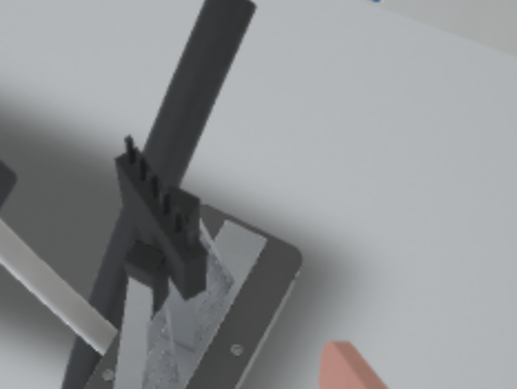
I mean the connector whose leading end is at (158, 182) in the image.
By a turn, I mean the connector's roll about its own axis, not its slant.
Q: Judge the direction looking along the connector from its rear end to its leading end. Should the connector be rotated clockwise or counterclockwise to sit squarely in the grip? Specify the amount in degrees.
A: clockwise, 30°

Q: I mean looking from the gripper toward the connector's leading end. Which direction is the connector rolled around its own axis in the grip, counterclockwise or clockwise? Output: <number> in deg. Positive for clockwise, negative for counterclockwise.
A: -30

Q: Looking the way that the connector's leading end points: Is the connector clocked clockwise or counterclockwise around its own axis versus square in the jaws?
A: counterclockwise
